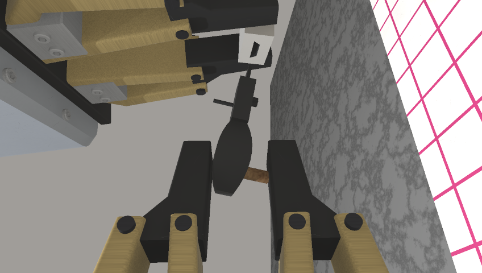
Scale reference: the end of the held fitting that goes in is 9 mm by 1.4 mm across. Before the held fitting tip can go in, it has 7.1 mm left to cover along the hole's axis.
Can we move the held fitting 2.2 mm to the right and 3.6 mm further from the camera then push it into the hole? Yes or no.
No. That move goes the wrong way. Swing the held fitting's tail end 8° to the right and 2° further from the camera, pivoting on its leading end. Move the held fitting 2.2 mm to the right and 3.6 mm nearer to the camera. Then guide it straight in.
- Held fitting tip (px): (248, 71)
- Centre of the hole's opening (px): (254, 50)
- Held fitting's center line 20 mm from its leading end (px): (239, 116)
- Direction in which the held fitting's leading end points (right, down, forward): [0.18, -0.92, 0.35]
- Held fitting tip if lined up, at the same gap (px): (254, 66)
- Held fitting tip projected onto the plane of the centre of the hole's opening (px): (249, 55)
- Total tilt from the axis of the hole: 8°
